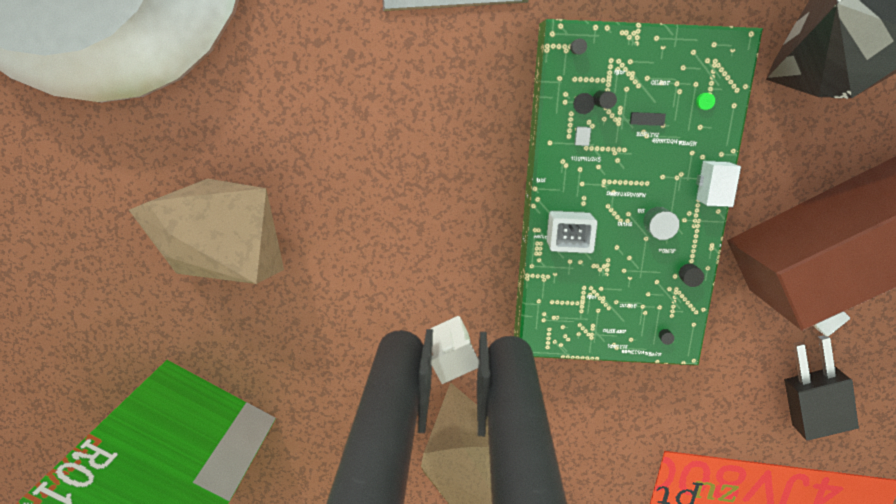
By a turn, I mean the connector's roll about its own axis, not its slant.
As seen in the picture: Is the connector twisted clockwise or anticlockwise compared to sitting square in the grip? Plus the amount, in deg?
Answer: anticlockwise, 27°

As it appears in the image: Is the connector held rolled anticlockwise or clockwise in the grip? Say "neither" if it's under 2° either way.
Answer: anticlockwise

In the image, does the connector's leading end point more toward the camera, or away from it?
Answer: away

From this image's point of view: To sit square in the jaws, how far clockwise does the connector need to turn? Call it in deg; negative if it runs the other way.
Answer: +27

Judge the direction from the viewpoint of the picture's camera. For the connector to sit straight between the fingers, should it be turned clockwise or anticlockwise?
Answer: clockwise
